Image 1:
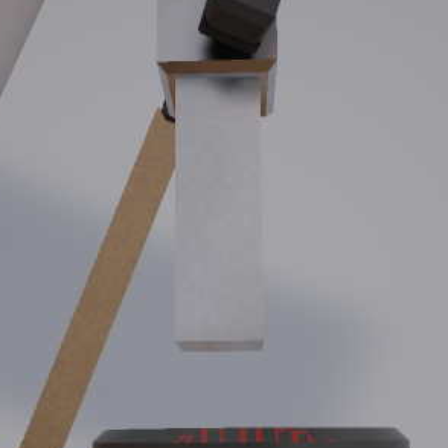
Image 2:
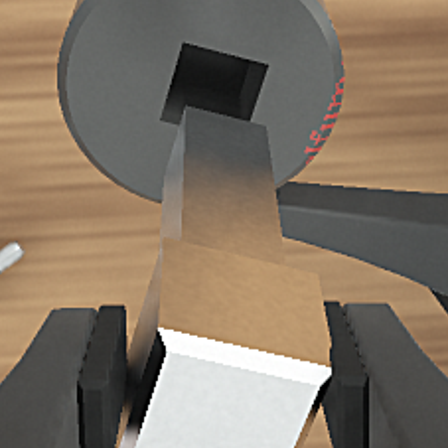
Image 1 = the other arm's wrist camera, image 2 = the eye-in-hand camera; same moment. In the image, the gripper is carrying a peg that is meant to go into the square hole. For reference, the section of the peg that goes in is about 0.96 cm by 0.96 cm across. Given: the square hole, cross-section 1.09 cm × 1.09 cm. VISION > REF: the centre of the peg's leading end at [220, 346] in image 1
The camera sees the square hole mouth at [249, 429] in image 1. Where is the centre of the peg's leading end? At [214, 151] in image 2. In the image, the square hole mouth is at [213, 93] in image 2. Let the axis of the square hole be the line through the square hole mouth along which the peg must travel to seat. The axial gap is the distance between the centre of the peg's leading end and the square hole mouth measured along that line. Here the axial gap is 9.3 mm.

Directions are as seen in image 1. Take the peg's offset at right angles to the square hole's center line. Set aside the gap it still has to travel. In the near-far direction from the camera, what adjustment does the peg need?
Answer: Move it farther from the camera.
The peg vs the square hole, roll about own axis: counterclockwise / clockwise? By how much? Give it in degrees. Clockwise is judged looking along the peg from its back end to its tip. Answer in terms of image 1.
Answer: 0.0°
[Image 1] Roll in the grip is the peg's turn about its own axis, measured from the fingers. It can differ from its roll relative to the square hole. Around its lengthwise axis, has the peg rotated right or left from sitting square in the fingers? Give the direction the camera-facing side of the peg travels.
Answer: left
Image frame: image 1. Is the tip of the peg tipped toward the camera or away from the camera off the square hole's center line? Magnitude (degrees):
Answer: toward, 0.1°
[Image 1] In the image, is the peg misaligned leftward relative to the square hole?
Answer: Yes
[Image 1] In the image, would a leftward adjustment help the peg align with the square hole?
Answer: No
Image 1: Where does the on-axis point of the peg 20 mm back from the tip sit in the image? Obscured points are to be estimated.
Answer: [219, 177]
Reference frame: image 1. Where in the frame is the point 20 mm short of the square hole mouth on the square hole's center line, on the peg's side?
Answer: [247, 256]
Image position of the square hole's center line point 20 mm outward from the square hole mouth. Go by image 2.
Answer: [216, 171]
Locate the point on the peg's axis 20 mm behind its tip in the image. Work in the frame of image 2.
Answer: [217, 247]
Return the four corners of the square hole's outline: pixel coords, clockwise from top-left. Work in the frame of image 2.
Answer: [182, 42], [269, 64], [243, 141], [159, 120]
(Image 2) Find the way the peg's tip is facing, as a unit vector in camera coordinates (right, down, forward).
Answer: [0.02, -0.42, 0.91]
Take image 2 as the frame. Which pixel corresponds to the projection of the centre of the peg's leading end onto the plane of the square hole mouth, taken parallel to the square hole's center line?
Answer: [213, 116]
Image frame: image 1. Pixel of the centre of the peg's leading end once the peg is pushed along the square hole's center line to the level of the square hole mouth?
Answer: [221, 429]
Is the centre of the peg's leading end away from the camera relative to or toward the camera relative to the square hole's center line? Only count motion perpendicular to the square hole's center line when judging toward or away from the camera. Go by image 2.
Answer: away
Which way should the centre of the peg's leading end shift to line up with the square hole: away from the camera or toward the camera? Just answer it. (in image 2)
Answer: toward
